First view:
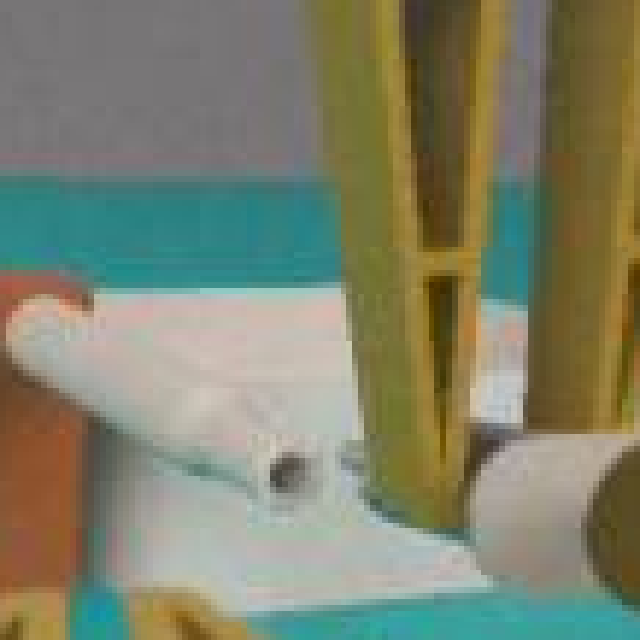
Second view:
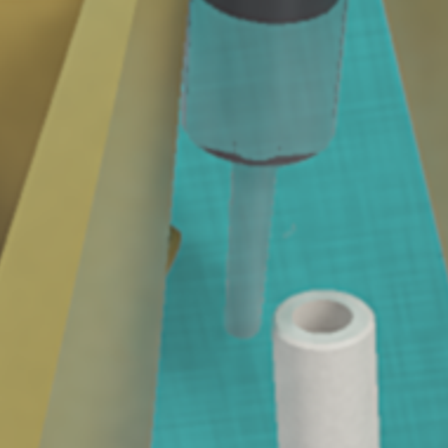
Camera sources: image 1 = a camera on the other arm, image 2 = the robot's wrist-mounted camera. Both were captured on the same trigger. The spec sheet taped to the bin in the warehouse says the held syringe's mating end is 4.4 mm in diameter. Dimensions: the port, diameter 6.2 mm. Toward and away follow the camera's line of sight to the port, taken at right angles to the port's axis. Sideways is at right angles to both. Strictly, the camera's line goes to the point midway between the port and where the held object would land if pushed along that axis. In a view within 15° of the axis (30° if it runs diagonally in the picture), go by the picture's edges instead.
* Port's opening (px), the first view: (290, 475)
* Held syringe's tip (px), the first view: (347, 454)
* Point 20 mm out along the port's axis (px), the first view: (352, 510)
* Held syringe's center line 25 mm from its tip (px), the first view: (410, 468)
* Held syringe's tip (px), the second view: (242, 326)
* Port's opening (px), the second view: (322, 316)
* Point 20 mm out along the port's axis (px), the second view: (313, 137)
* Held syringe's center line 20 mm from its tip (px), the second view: (254, 162)
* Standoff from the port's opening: 1 mm
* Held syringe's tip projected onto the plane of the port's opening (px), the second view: (242, 333)
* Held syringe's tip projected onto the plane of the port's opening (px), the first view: (345, 453)
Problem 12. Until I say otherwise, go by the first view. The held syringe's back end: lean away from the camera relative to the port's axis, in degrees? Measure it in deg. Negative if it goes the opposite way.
-10
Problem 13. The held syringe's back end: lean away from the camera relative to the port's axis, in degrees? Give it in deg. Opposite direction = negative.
-10
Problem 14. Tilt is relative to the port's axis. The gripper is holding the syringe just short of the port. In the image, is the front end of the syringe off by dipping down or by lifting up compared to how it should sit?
down
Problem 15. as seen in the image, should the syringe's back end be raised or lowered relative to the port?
it should be lowered.
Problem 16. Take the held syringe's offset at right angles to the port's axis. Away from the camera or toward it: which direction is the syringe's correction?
Toward the camera.
